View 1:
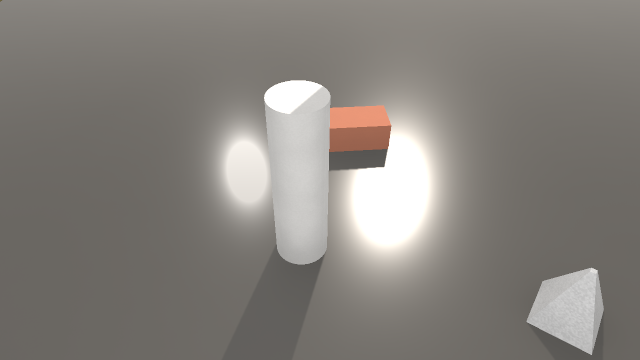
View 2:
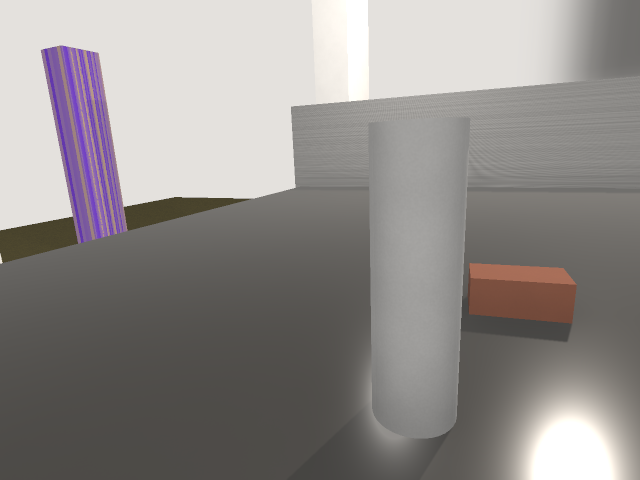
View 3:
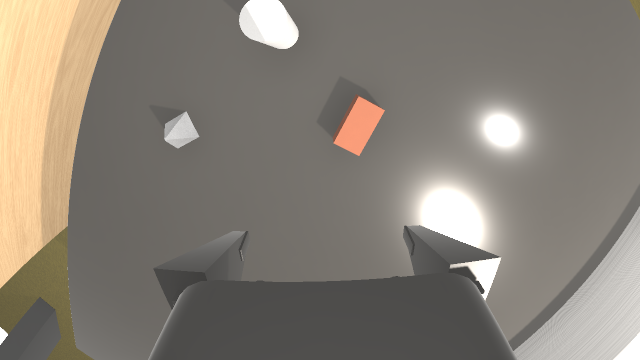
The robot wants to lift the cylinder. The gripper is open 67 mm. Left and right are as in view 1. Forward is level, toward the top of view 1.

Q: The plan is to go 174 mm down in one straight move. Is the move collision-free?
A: No
